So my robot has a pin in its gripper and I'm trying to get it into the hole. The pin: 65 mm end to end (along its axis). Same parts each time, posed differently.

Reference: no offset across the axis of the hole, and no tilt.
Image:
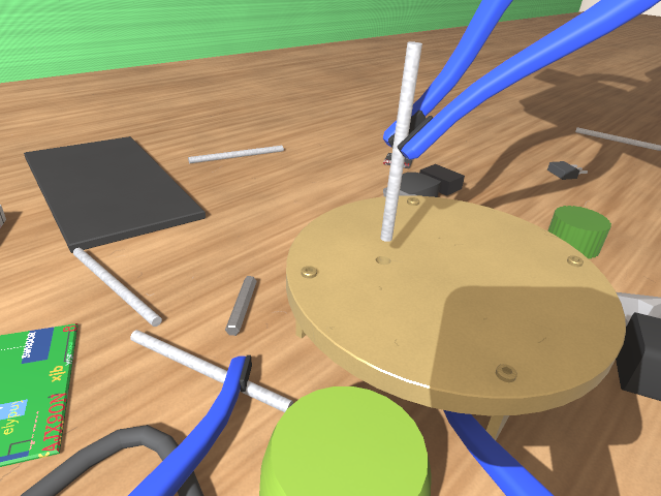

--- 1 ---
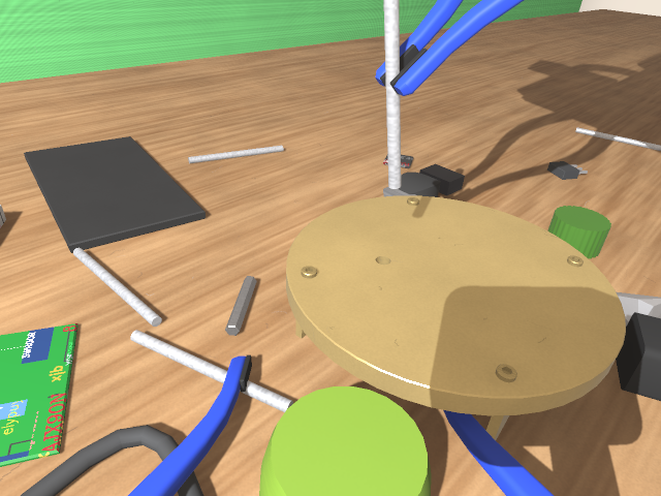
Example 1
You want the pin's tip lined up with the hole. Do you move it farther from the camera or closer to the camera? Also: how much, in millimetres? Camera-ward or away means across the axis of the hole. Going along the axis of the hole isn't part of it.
closer, 3 mm
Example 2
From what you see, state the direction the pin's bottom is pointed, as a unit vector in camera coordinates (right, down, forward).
[0.09, 0.83, 0.55]

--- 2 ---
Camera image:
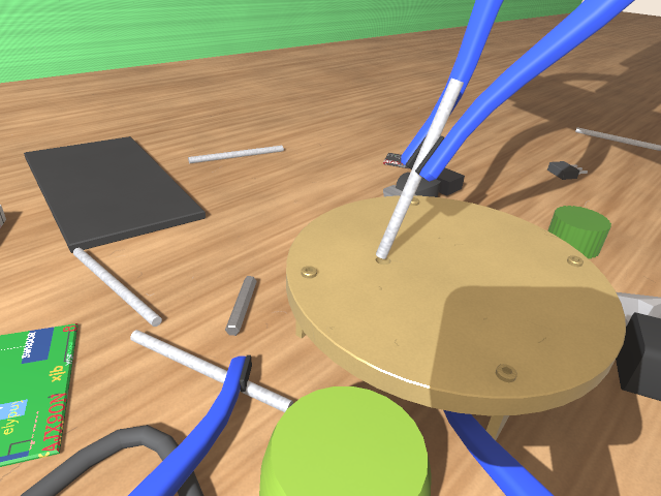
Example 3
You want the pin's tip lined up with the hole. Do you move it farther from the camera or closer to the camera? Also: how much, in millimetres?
closer, 1 mm
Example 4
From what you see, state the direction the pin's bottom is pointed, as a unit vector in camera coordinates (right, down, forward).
[-0.32, 0.85, 0.42]

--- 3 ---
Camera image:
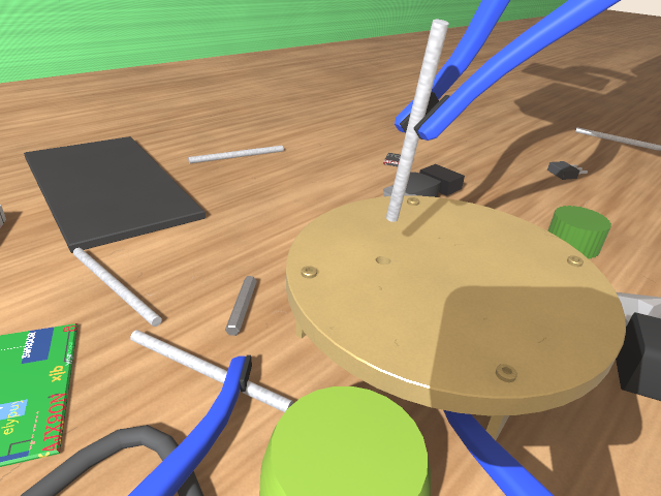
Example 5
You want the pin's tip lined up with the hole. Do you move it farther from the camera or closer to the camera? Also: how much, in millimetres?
closer, 1 mm
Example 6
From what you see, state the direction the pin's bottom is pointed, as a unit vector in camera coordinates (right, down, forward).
[-0.11, 0.73, 0.67]

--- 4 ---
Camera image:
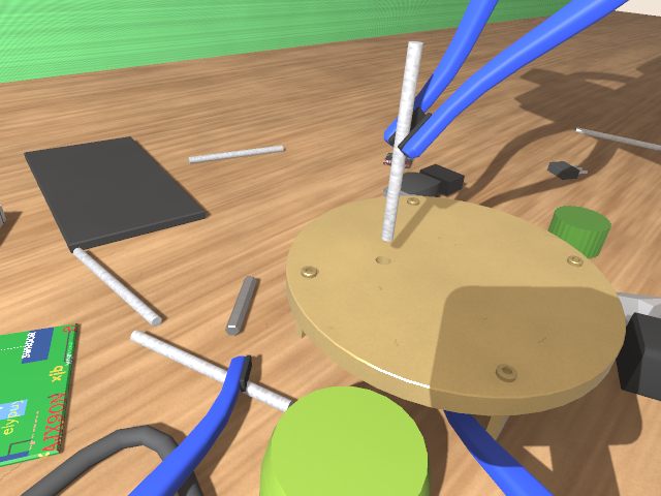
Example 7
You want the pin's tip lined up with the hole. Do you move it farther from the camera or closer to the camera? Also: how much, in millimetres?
0 mm
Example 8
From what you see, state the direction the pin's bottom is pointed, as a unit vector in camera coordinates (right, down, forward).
[-0.06, 0.84, 0.54]

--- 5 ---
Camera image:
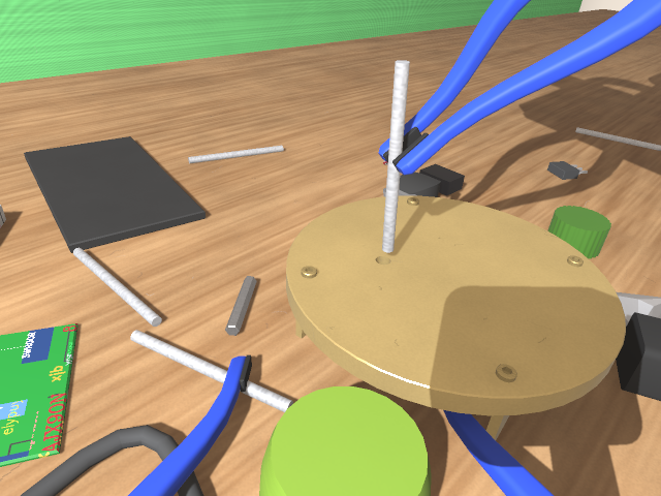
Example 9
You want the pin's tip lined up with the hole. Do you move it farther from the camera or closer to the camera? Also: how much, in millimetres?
closer, 1 mm
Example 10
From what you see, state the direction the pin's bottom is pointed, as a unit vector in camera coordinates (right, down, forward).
[0.00, 0.83, 0.55]

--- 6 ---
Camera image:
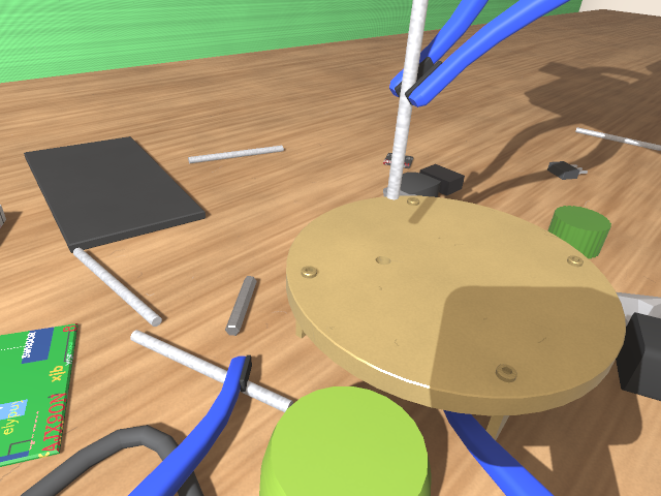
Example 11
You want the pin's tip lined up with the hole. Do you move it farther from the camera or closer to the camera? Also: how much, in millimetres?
closer, 1 mm
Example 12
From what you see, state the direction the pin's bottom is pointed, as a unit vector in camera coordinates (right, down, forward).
[-0.06, 0.84, 0.53]

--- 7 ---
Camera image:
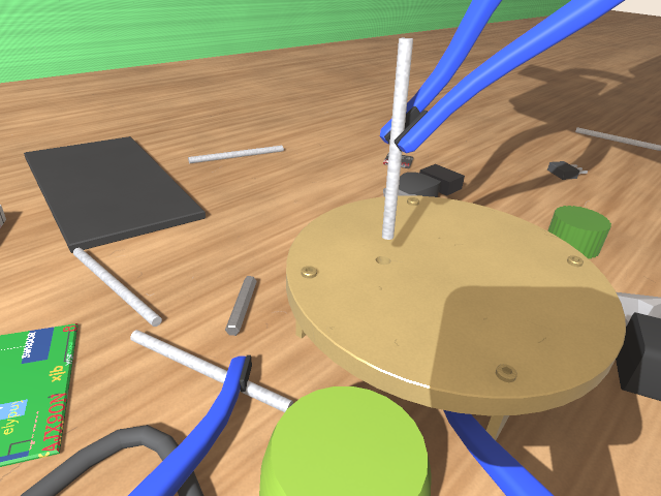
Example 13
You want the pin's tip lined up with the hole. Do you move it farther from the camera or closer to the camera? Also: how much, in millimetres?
0 mm
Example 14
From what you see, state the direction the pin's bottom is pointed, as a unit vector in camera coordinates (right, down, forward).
[-0.03, 0.88, 0.48]
